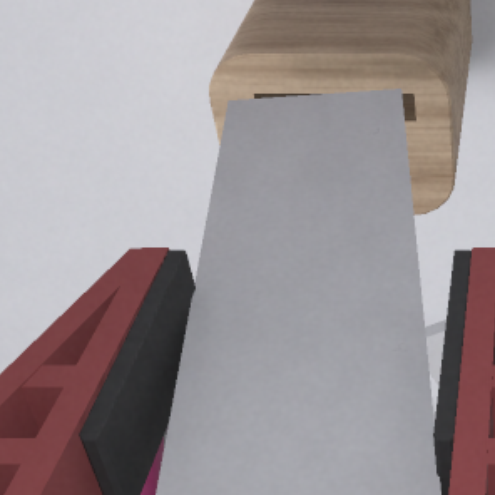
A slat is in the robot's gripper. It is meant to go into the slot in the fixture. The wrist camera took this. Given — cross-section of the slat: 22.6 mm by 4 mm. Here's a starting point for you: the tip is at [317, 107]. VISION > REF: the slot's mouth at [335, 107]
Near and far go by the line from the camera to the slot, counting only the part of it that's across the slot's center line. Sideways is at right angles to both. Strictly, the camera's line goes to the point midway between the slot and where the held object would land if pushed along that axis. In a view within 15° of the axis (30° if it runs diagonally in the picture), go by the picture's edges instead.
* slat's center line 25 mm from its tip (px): [313, 210]
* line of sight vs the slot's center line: 30°
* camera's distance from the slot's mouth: 15.3 cm
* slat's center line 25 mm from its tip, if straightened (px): [280, 211]
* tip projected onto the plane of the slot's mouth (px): [329, 74]
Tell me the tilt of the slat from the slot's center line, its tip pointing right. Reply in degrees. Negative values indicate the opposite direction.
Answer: -8
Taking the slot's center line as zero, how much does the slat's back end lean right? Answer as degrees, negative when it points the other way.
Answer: 8
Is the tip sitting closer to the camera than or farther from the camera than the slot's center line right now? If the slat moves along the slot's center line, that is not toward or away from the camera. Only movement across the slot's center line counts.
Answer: closer
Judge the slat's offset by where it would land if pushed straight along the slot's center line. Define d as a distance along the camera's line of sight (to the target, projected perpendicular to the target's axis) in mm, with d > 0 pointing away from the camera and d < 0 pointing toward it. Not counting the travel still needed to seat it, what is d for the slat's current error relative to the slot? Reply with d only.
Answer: -4.7
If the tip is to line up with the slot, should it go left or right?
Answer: right
